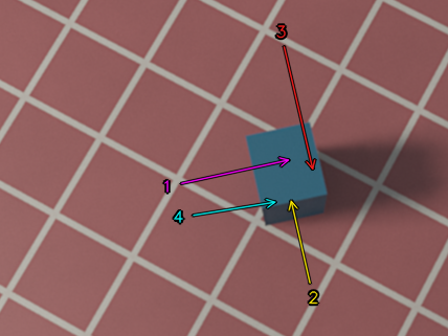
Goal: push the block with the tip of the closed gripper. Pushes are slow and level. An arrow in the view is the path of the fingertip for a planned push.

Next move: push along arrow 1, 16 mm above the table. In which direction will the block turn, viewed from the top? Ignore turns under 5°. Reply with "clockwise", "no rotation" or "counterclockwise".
clockwise
